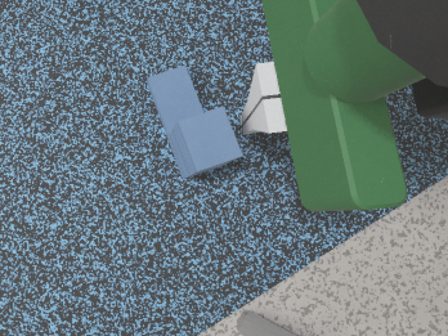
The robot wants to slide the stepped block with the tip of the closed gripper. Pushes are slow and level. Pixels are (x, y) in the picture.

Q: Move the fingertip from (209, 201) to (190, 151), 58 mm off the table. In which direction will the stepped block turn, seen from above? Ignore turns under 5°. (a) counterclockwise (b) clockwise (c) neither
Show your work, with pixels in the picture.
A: In the picture, it goes mostly up.
The center of mass is at (196, 136). Projected to the push's height, it's at (204, 129).
The push's line passes left of the center of mass.
Pushing up, left of the center of mass, turns it clockwise.
Answer: b
